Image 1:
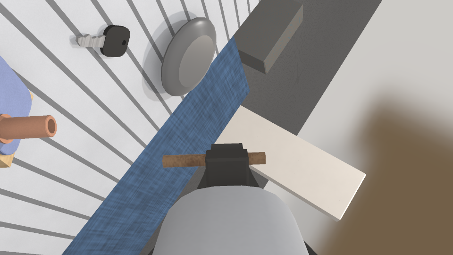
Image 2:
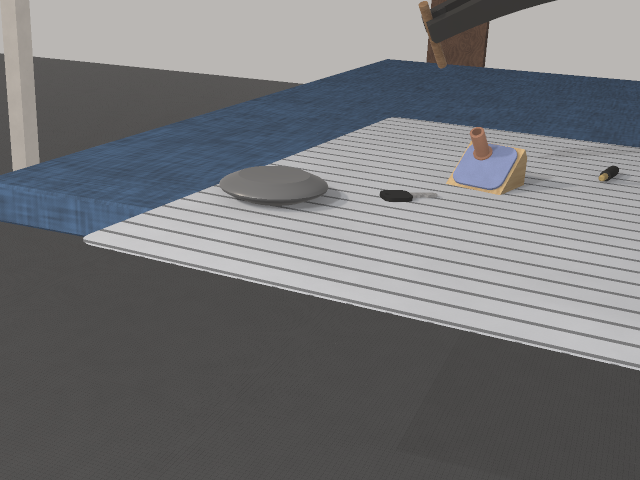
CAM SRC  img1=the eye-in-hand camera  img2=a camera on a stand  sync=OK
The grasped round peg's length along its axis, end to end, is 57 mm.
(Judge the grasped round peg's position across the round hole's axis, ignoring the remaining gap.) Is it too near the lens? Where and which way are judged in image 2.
No

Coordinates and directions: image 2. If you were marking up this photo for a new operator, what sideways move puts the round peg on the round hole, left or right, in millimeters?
Right, 10.7 mm

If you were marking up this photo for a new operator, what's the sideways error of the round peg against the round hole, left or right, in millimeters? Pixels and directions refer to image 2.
Left, 10.7 mm

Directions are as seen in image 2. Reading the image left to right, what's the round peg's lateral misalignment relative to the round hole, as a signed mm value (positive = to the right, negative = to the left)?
-10.7 mm
